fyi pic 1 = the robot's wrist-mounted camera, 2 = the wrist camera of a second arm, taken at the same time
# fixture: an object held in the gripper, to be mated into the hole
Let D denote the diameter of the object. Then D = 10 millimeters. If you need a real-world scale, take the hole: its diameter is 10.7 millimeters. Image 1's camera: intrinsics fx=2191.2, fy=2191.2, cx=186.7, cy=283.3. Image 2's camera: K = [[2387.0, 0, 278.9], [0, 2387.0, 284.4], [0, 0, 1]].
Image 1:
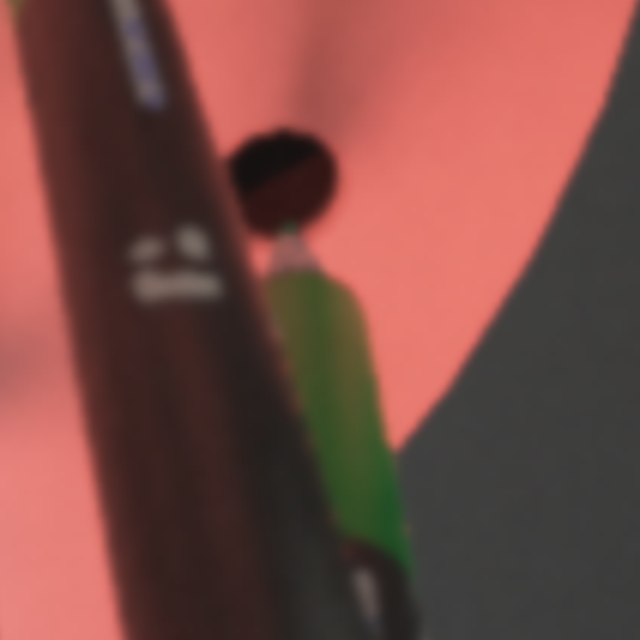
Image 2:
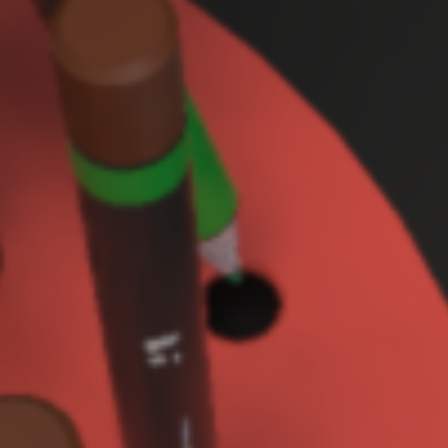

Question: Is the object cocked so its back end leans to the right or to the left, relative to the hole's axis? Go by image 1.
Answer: left

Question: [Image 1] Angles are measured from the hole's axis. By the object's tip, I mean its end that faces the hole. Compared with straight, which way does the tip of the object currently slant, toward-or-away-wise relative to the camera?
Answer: Away from the camera

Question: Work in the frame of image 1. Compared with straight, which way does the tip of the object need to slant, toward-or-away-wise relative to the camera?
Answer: Toward the camera
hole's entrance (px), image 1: (279, 189)
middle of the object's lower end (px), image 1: (289, 229)
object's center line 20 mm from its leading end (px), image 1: (301, 338)
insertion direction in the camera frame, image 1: [-0.14, -0.53, 0.83]
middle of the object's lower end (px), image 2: (236, 279)
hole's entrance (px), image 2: (238, 300)
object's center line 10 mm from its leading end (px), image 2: (216, 241)
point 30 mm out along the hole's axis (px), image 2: (230, 177)
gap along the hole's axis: 6.2 mm
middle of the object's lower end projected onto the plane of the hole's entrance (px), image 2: (237, 303)
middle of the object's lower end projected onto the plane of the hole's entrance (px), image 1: (275, 190)
